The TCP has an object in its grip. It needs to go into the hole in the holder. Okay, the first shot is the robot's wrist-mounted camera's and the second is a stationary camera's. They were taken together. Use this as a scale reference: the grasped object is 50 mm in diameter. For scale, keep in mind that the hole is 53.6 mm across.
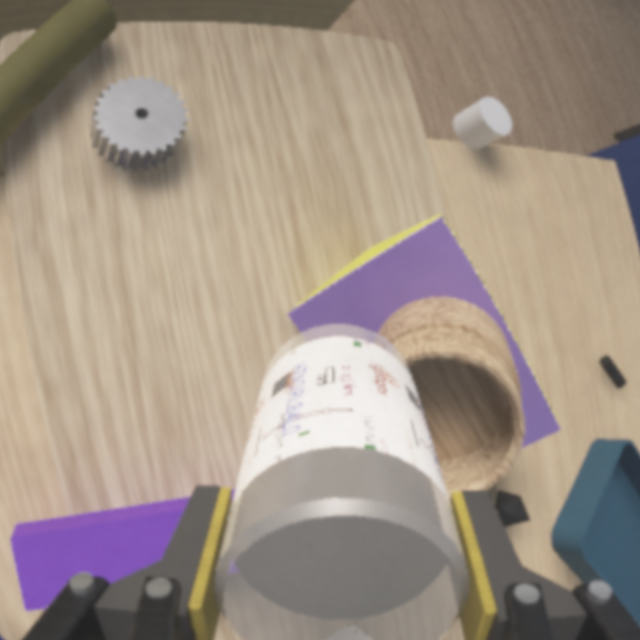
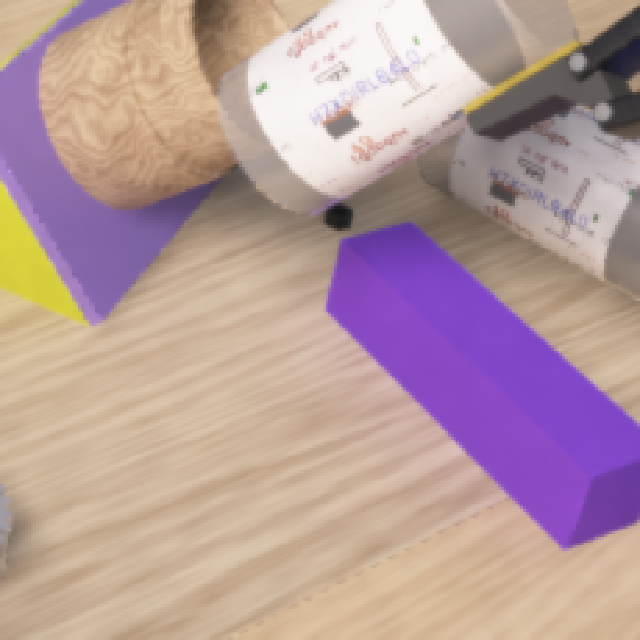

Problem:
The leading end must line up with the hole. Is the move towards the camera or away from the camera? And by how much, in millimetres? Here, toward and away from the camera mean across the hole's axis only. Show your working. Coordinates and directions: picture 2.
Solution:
Picture 2: leading end at [269, 144], hole at [250, 55]
Picture 1: leading end at [337, 393], hole at [440, 431]
Let g be the gap along the axis, d the offset away from picture 2's camera, and s the offset downward in picture 2
s ≈ 27.6 mm
In picture 2 it looks -5.9 mm out along the axis: 0.86 g + 0.52 d - 0.01 s = -5.9
In picture 1 it looks -12.3 mm out along the axis: 0.48 g + 0.85 d + 0.23 s = -12.3
Solving: g = 10.2 mm, d = -27.7 mm
Final answer: away, 27.7 mm
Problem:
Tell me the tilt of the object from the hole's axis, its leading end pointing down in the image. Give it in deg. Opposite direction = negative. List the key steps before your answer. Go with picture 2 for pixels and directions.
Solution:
Leading end at [269, 144]
50 mm back along its center line: [399, 62]
If it were straight, that would be at [408, 89]
The difference has a component of 28.7 px up in the image
At about 3.52 px/mm, that's 28.7 / 3.52 = 8.2 mm
Its rear end leans asin(8.2 / 50) = 9° that way, so its leading end points down in the image
Final answer: 9
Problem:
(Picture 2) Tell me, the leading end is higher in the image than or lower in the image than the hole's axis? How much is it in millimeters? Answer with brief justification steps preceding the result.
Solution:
Leading end at [269, 144], hole at [250, 55]
Gap along the axis ≈ 10.5 mm
Pushed straight in, it lands at [242, 155]
Its miss has a component of 89.0 px down in the image
Scale that way ≈ 3.22 px/mm
Offset = 89.0 / 3.22 = 27.6 mm
Final answer: lower, 27.6 mm
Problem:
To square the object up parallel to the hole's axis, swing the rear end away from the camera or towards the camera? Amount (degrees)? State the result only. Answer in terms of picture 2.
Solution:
towards, 4°
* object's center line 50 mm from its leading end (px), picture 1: [340, 479]
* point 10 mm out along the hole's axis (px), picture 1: [440, 446]
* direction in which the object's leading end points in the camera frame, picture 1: [0.06, -0.53, 0.85]
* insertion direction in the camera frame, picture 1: [0.23, -0.52, 0.82]
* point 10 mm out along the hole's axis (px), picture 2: [275, 44]
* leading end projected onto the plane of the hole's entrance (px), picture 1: [342, 380]
